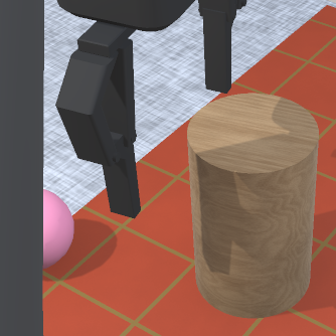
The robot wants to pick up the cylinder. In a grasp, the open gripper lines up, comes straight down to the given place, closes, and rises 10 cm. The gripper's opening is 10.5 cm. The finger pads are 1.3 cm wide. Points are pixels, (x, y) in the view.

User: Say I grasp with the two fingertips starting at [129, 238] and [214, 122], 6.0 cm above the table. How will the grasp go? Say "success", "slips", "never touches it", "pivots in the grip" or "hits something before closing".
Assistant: never touches it
